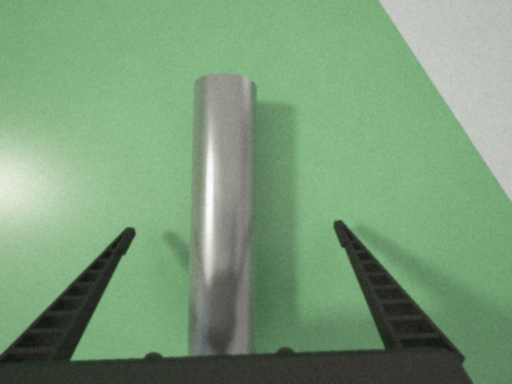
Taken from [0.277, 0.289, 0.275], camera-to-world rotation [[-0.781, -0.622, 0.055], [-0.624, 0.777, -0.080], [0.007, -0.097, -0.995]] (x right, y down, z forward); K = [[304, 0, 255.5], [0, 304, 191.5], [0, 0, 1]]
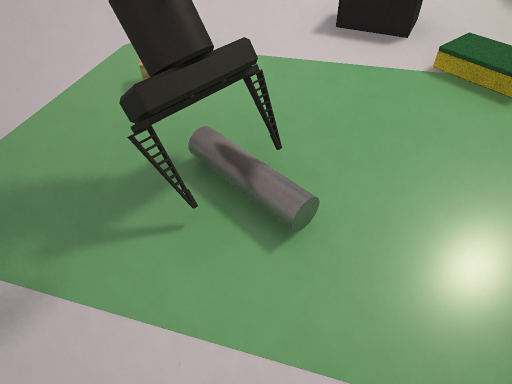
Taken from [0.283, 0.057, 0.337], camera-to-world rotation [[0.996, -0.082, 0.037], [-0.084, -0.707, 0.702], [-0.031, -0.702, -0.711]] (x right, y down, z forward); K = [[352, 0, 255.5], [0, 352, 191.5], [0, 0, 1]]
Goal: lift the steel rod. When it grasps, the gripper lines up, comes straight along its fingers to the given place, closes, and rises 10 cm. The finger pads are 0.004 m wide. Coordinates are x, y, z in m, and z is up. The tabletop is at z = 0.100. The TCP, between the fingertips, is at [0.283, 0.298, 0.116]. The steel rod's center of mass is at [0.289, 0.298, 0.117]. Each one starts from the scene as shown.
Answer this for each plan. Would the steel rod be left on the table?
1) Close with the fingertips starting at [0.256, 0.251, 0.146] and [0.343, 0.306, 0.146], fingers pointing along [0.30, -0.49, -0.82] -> Yes
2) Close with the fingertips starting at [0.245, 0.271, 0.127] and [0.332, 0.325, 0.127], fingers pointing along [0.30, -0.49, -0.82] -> Yes
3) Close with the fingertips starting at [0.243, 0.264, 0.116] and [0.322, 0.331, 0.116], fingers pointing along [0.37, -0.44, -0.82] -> No
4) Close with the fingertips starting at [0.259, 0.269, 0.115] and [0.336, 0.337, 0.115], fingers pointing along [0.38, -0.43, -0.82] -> No
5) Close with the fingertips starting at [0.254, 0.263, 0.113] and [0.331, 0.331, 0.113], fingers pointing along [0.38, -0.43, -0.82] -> No
